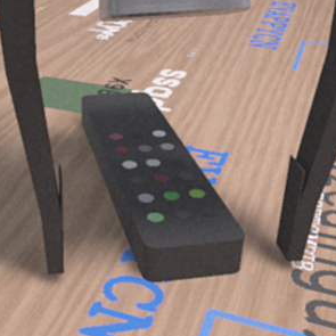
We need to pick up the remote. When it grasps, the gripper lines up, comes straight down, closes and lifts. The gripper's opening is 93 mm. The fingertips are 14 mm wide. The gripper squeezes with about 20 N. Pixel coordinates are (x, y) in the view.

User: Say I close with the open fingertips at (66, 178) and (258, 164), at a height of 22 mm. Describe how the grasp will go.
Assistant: The fingers miss it, and close on air.
